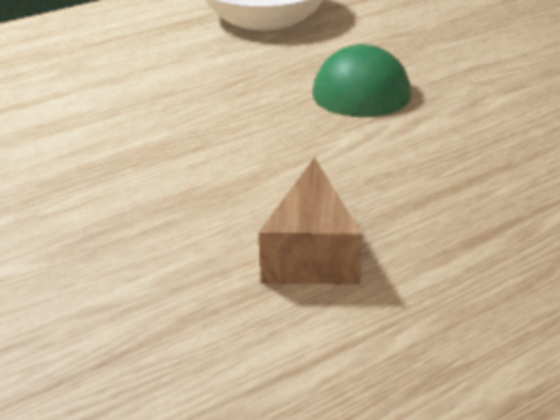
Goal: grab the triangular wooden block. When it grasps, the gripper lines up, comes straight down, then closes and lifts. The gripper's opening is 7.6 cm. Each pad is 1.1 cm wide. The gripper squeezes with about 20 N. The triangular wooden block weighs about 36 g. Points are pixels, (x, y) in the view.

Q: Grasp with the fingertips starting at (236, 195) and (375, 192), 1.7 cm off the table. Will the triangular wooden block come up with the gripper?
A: Yes
